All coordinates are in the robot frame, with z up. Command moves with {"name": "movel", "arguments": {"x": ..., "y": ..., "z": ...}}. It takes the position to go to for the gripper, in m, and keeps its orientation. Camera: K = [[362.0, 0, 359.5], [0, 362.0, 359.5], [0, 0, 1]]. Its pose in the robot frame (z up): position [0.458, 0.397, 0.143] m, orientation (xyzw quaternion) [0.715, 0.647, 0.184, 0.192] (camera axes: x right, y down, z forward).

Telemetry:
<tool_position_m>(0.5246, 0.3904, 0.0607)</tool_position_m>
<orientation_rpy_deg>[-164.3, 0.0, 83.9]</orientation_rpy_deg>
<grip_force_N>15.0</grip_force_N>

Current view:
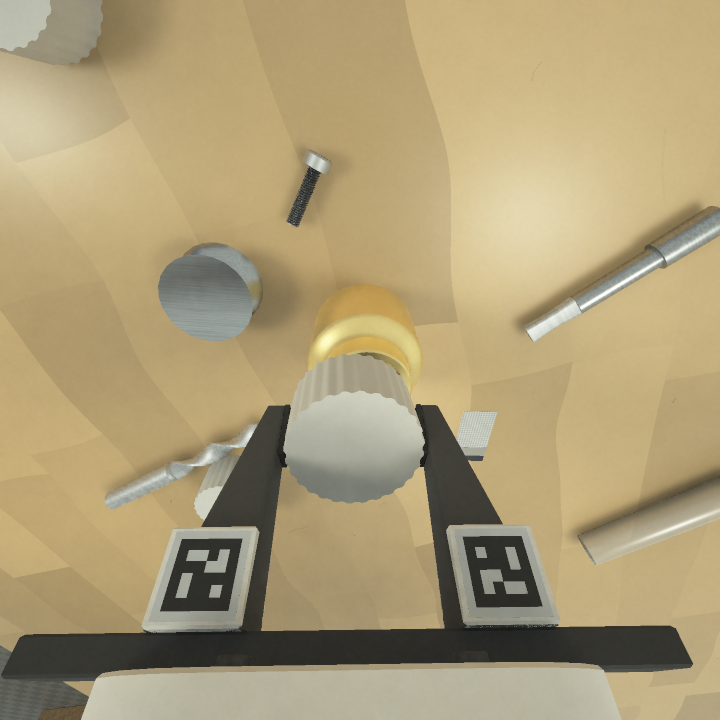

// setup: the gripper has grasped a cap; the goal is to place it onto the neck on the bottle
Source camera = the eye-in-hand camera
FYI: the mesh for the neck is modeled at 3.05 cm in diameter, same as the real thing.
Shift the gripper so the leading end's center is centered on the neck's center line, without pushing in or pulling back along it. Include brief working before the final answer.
Now at (0.5246, 0.3904, 0.0607)
Move by (0.0027, 0.0047, 0.0000)
x: 0.5246 + 0.0027 = 0.5273
y: 0.3904 + 0.0047 = 0.3951
z: 0.0607 + 0.0000 = 0.0607
=> {"name": "movel", "arguments": {"x": 0.5273, "y": 0.3951, "z": 0.0607}}
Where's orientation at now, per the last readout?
[-164.3, 0.0, 83.9]
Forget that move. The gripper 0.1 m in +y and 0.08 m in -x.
{"name": "movel", "arguments": {"x": 0.4446, "y": 0.4904, "z": 0.0607}}
